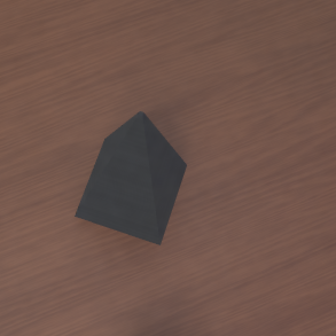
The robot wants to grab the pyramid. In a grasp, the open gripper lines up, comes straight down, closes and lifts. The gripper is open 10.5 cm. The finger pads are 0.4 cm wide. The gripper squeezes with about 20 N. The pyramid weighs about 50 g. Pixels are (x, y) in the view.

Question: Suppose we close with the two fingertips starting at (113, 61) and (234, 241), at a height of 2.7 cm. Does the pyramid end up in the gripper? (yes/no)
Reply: no
